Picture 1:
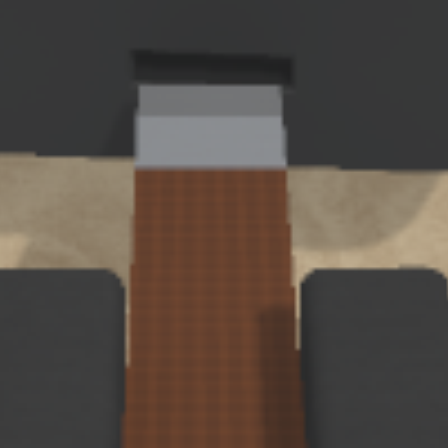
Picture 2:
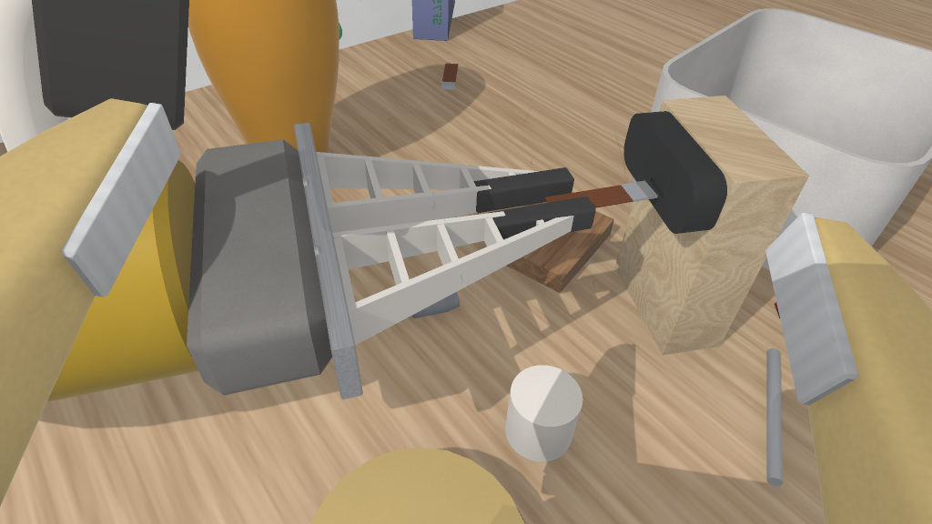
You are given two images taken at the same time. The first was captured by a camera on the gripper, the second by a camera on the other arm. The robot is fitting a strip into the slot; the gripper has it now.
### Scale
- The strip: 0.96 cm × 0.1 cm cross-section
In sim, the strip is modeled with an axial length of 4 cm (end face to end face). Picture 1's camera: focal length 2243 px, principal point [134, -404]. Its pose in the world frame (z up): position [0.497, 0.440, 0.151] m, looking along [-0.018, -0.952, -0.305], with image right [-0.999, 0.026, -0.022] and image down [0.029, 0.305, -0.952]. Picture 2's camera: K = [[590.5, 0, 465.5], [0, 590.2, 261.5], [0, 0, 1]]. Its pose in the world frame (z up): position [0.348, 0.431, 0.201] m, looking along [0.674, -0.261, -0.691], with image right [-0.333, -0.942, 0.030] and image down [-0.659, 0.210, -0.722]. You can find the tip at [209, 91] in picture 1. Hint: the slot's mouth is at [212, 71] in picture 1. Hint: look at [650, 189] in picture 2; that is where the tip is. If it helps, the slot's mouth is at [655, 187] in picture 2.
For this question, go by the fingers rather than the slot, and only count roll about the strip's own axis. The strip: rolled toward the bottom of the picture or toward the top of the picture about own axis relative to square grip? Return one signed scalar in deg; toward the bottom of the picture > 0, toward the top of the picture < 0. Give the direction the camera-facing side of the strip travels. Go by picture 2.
0
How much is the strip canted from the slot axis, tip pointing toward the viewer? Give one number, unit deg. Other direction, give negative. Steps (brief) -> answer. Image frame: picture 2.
If it were straight, the strip would be seen about 63° from end-on
It's seen about 59° from end-on
Its rear end leans 63 - 59 = 4° toward the viewer, so its tip points away from the viewer
Answer: -4
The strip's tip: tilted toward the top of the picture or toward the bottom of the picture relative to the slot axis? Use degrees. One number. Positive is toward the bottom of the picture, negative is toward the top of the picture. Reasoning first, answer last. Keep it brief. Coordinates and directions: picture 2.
Tip at [650, 189]
20 mm back along its center line: [601, 197]
If it were straight, that would be at [599, 194]
The difference has a component of 3.3 px toward the bottom of the picture
At about 2.77 px/mm, that's 3.3 / 2.77 = 1.2 mm
Its rear end leans asin(1.2 / 20) = 3° that way, so its tip points toward the top of the picture
Answer: -3
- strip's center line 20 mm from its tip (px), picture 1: [211, 264]
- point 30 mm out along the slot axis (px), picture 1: [167, 340]
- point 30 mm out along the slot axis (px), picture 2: [578, 195]
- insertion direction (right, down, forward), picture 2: [0.98, -0.11, 0.16]
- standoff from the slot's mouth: 1.8 mm
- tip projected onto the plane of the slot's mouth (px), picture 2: [655, 188]
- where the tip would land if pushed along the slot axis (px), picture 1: [211, 78]
